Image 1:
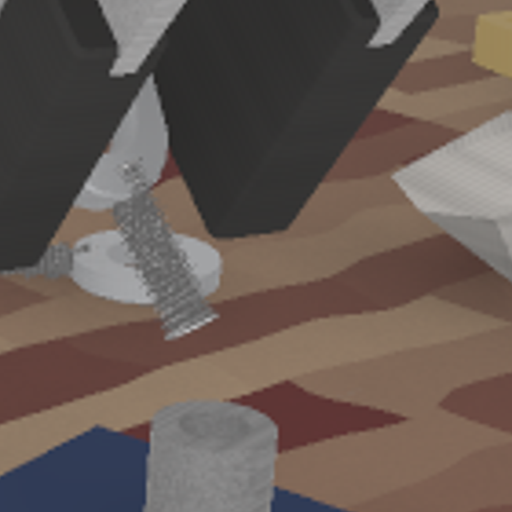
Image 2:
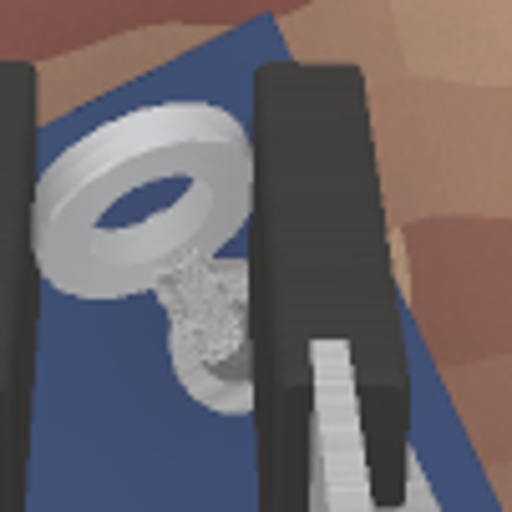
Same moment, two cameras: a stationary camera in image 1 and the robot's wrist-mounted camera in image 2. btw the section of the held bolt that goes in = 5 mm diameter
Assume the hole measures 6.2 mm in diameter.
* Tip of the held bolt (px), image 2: (215, 330)
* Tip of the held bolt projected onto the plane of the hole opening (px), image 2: (212, 317)
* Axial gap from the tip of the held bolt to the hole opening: 8 mm
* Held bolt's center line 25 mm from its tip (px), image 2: (128, 173)
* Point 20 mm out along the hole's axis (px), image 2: (244, 377)
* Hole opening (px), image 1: (214, 425)
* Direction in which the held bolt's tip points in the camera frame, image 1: [0.43, 0.90, -0.03]
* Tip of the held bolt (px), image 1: (192, 328)

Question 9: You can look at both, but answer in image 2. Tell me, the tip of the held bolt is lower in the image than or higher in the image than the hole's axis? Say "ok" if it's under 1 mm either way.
Higher

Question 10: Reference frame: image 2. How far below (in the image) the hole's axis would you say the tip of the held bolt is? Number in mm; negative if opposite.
-2
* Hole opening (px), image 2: (233, 341)

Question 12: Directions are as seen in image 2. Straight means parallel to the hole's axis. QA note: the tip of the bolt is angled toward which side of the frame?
Right

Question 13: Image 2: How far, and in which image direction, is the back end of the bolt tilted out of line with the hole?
16° to the left

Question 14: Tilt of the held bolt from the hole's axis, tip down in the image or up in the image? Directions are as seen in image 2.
Down

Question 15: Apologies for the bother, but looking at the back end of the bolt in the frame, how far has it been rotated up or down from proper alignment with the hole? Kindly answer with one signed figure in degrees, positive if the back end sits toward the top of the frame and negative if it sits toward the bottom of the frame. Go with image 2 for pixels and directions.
+30°
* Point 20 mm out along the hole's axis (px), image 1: (232, 202)
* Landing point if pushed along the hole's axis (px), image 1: (185, 420)
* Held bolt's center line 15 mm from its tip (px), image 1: (114, 167)

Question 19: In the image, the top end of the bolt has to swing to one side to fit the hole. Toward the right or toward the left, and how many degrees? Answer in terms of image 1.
Toward the right, 30°

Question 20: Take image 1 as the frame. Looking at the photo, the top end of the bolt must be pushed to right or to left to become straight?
right
